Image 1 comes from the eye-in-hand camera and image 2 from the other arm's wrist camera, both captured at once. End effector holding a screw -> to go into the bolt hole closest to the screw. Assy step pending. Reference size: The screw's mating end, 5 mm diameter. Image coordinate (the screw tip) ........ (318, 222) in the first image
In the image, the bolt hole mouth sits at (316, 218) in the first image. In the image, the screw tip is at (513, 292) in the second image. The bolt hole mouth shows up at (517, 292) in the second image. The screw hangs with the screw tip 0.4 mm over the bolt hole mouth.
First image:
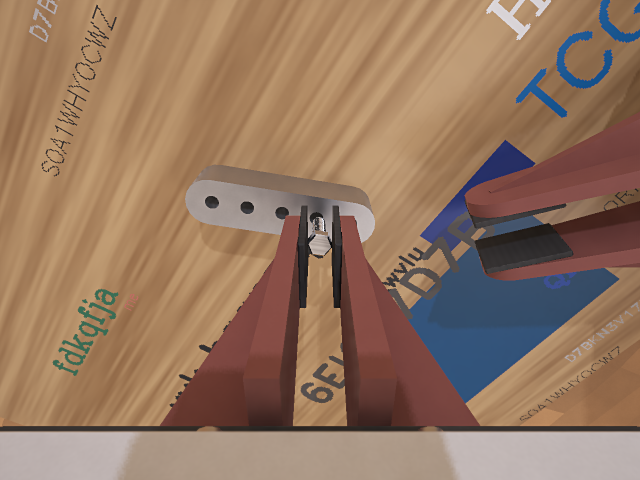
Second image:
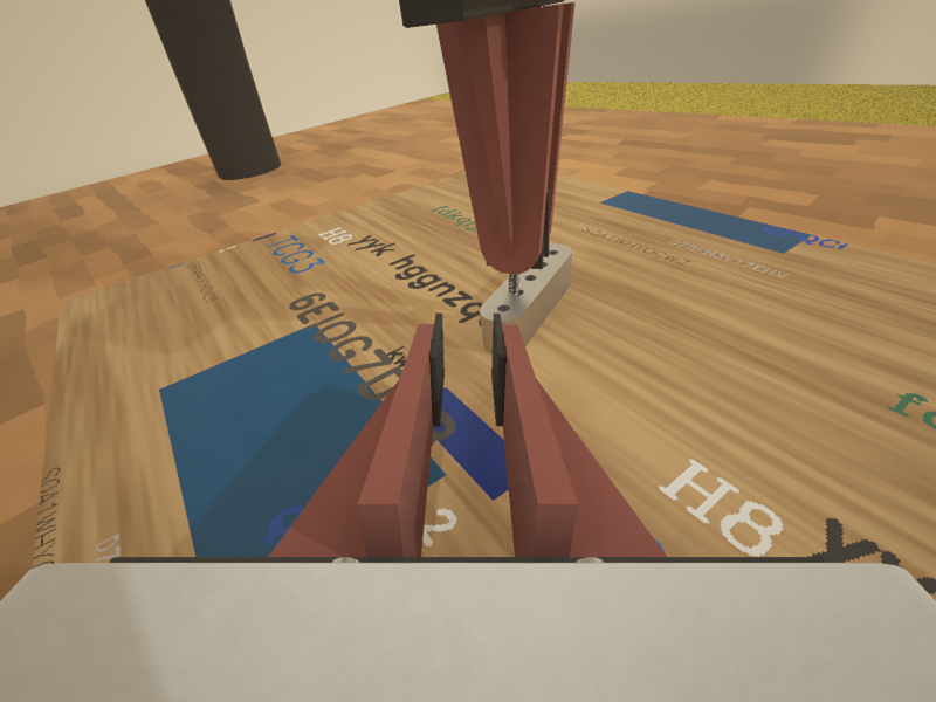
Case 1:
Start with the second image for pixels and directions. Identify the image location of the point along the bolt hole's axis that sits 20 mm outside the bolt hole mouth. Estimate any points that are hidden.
(515, 249)
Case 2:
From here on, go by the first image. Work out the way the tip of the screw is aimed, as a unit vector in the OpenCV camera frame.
[-0.02, -0.40, 0.92]
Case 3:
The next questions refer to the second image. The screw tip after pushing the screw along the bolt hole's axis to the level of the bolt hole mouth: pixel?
(513, 293)
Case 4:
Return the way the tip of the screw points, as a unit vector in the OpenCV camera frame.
[0.03, 0.76, 0.65]
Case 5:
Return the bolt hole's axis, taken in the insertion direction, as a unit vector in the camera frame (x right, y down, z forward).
[0.11, 0.79, 0.61]
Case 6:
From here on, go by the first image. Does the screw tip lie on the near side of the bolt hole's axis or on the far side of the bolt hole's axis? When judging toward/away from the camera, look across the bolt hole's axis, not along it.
far side
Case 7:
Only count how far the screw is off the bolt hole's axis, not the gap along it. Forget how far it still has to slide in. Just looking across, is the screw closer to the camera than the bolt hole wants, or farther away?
farther away
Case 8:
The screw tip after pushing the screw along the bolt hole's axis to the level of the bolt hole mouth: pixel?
(318, 222)
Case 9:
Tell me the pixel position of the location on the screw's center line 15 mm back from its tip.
(319, 237)
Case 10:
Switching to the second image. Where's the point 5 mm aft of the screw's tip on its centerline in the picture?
(513, 282)
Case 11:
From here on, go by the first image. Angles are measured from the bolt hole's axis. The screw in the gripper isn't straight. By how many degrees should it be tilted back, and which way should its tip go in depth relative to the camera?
5°, tip toward the camera
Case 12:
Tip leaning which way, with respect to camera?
Away from the camera.
